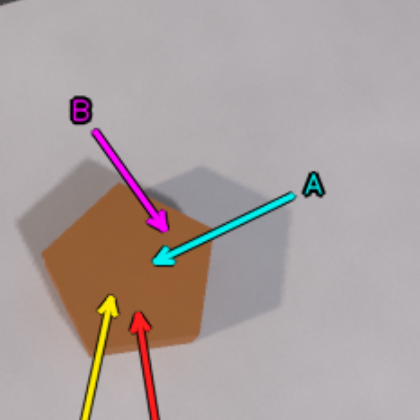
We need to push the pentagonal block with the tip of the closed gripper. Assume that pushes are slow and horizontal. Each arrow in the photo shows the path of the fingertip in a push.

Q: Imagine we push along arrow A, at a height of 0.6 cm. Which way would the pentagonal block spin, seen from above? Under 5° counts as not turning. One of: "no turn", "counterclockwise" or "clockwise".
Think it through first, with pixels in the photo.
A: The push goes from (291, 196) to (156, 261).
In the photo, it goes mostly left.
The center of mass is at (131, 275).
The push's line passes through the center of mass.
Pushing left, through the center of mass, slides it with almost no turn.
Answer: no turn
